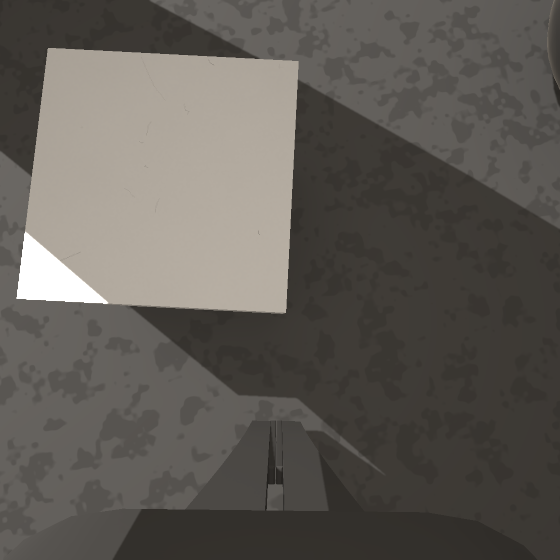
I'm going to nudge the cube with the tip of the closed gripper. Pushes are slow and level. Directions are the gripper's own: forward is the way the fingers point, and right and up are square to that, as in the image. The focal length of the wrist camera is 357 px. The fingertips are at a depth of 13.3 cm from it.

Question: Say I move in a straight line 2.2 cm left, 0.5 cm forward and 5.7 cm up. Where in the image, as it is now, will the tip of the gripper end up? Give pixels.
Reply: [222, 272]

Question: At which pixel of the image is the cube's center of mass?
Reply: [193, 212]

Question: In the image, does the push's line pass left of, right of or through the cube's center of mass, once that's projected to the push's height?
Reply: Through it

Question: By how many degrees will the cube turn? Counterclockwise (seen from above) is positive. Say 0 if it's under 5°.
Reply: 0
